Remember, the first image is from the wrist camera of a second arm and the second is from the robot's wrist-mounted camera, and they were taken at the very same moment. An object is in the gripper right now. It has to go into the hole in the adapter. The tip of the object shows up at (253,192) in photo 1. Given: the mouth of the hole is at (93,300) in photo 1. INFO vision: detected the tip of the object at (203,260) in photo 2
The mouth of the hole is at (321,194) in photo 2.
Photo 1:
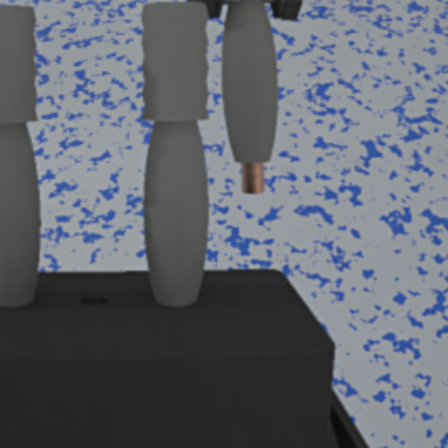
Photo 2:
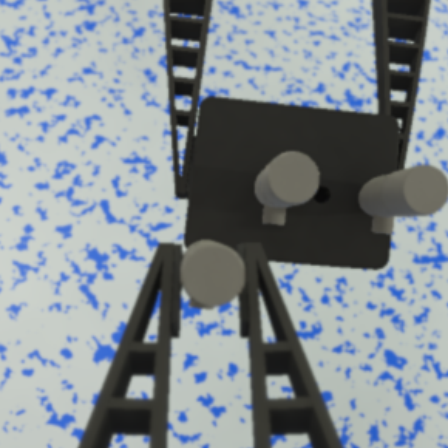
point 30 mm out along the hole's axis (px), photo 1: (89,78)
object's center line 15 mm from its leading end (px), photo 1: (250,95)
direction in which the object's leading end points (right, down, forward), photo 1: [0.05, 0.99, 0.16]
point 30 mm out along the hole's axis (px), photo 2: (349,187)
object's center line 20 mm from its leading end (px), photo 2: (206,266)
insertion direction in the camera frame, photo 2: [-0.01, 0.24, 0.97]
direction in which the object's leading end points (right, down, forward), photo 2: [-0.05, 0.25, 0.97]
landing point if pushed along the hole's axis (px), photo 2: (203,257)
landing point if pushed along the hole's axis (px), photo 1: (251,266)
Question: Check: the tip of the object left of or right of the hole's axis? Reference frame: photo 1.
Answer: right
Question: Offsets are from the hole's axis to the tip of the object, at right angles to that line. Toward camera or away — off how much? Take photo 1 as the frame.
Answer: 18 mm away from the camera.
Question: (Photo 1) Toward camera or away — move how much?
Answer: 18 mm toward the camera.
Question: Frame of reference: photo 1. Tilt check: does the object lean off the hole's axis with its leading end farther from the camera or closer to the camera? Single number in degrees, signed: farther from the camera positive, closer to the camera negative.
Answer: +1
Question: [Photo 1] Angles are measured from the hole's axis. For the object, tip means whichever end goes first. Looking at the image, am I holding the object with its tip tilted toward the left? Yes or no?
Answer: No
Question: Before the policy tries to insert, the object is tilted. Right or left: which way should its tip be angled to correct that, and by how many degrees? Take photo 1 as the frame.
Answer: Left, 2 degrees
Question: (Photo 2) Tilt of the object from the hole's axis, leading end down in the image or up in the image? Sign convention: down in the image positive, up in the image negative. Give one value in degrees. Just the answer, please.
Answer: +1
